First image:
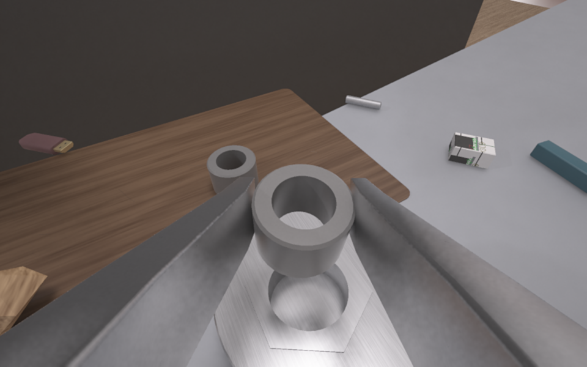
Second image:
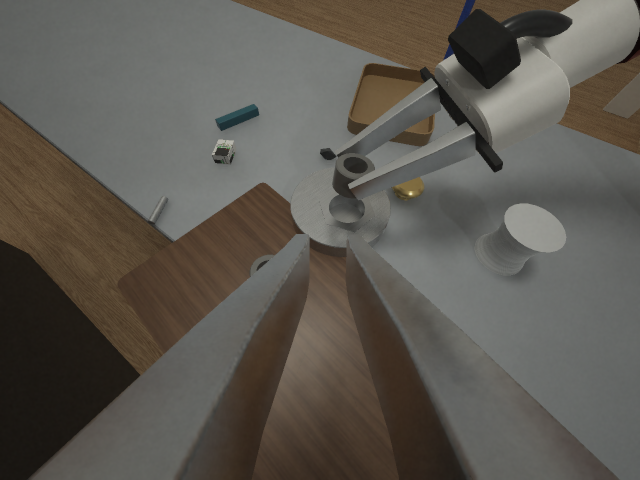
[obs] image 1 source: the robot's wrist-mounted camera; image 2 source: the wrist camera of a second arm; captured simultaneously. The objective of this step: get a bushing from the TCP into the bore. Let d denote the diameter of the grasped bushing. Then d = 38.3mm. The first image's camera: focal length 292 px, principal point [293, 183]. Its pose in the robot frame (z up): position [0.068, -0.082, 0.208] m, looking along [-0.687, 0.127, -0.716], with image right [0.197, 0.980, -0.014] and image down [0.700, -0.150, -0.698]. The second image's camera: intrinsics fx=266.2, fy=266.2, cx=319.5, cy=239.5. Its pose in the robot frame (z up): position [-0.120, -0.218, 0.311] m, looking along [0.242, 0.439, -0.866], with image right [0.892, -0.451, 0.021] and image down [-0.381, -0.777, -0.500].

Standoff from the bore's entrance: 46.0 mm
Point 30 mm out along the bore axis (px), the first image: [309, 259]

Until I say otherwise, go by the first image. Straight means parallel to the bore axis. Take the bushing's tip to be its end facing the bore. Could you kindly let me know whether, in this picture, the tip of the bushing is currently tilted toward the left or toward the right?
The tip is tilted toward the left.

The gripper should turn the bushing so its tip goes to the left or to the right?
So the tip goes to the right.
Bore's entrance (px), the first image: [308, 288]
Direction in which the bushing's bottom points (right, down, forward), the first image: [-0.05, 0.62, 0.78]

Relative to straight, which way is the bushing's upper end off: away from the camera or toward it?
Its upper end is off toward the camera.
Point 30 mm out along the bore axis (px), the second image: [349, 191]
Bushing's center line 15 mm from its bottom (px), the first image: [302, 216]
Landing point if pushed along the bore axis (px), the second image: [345, 211]
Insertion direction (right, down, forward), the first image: [0.01, 0.70, 0.72]
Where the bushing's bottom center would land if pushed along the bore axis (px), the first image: [299, 282]
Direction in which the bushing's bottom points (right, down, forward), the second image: [-0.10, 0.57, 0.81]
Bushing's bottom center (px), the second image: [350, 184]
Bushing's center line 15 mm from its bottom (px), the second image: [353, 173]
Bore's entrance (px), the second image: [346, 207]
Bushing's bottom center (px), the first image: [299, 234]

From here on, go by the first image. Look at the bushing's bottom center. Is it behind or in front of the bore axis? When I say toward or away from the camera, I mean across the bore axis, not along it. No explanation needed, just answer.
Behind

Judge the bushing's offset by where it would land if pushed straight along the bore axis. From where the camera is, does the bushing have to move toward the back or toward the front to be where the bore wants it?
front
